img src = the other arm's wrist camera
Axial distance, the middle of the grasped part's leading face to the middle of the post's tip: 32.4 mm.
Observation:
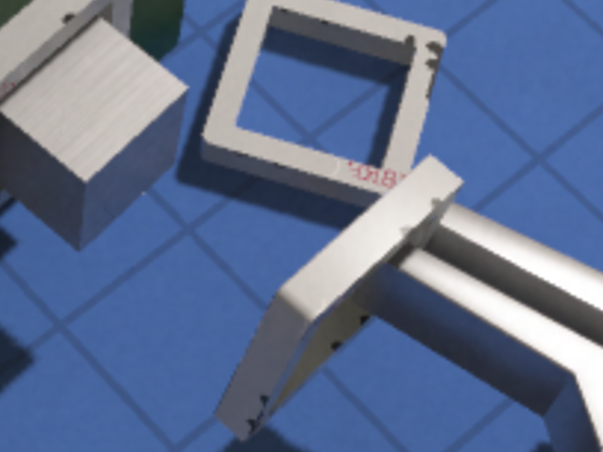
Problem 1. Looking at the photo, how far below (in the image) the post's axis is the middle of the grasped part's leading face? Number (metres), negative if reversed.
-0.0041
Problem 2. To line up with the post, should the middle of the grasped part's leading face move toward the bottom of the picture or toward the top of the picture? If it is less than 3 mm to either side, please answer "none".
down
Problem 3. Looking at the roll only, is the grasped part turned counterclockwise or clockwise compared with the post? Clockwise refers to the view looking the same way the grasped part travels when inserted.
clockwise
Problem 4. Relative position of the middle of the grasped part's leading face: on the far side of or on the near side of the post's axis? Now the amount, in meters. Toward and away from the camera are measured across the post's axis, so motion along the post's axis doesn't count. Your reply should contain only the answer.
0.0018 m to the far side
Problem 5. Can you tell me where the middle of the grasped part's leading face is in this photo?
(318, 288)
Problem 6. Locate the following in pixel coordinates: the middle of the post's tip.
(132, 172)
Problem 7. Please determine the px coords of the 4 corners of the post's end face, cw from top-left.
(85, 182), (188, 87), (174, 164), (79, 253)
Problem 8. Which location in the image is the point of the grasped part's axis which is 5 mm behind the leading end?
(344, 310)
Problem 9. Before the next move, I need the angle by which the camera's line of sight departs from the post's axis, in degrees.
73
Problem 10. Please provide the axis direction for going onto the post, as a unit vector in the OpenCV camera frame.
[-0.73, -0.63, 0.25]
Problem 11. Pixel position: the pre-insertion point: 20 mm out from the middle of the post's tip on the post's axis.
(233, 255)
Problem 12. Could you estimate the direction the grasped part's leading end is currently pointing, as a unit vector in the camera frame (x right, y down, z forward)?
[-0.72, -0.65, 0.24]
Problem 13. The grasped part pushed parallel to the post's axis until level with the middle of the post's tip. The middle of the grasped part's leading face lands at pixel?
(152, 153)
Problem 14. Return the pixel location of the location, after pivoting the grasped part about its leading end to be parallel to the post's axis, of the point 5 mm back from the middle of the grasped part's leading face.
(345, 309)
